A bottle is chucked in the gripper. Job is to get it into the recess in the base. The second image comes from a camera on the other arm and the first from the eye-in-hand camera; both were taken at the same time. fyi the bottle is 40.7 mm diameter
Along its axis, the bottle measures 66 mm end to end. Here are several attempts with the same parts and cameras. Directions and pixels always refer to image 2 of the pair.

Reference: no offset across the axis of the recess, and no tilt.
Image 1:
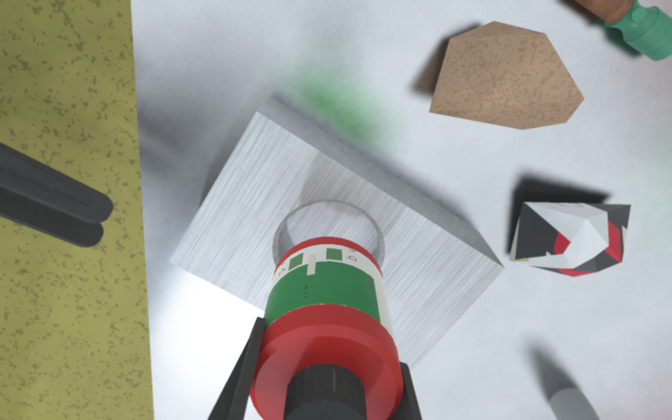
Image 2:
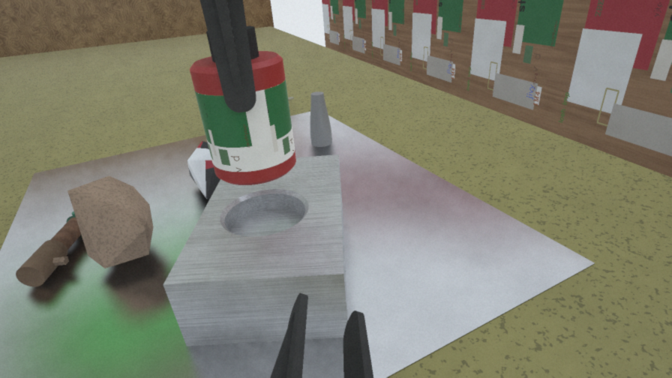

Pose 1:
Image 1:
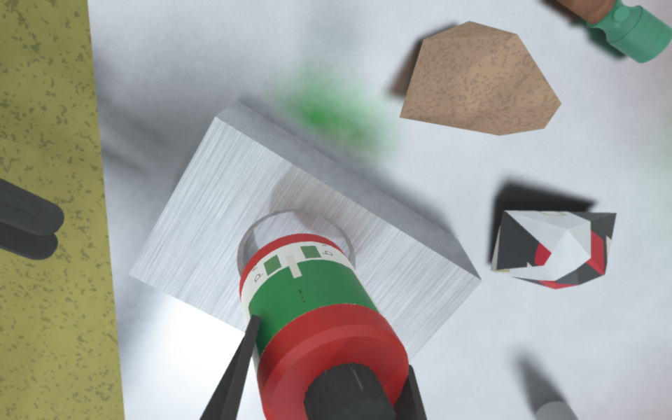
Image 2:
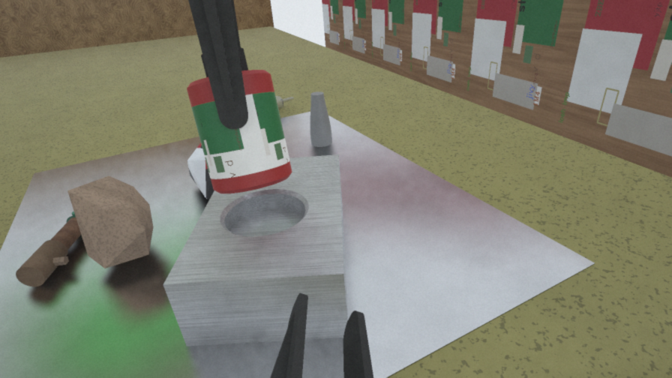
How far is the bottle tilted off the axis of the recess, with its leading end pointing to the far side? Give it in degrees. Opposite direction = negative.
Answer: -17
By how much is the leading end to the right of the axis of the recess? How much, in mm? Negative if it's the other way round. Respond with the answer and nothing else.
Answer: -3
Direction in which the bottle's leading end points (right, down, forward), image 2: [0.19, 0.96, 0.22]

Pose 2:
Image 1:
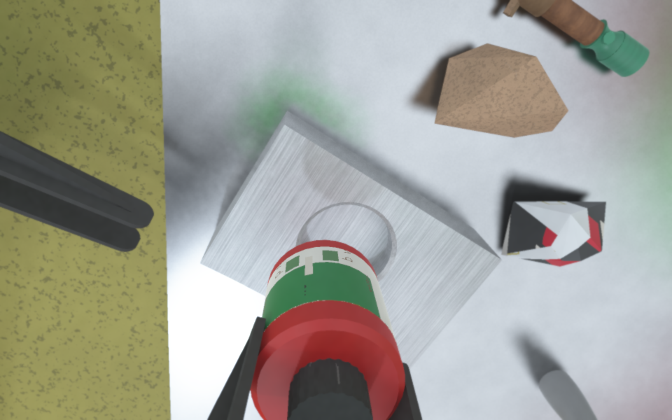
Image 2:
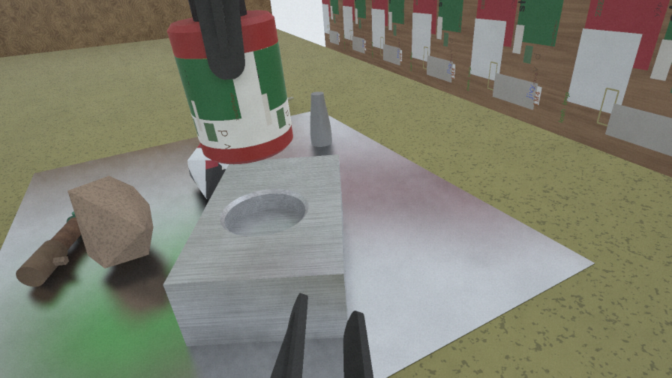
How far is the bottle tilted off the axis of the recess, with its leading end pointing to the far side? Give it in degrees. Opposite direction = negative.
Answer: 1
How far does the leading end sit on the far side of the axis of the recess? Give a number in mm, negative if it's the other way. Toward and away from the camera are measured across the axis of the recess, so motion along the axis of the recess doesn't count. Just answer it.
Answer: -14
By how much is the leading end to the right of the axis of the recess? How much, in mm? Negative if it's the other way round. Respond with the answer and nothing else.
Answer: -1
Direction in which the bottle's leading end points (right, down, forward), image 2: [0.09, 0.85, 0.51]

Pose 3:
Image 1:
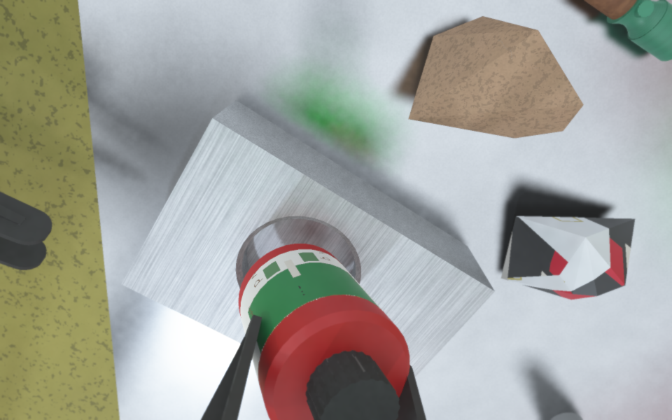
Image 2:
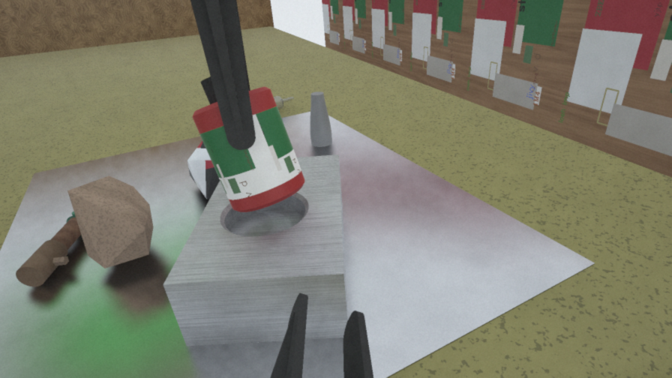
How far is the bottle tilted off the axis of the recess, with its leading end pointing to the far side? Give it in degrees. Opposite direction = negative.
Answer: -16
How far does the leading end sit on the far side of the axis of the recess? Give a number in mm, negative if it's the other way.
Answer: 0
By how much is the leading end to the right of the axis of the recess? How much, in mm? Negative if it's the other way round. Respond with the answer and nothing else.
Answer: 4
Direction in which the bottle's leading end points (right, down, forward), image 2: [0.33, 0.91, 0.26]
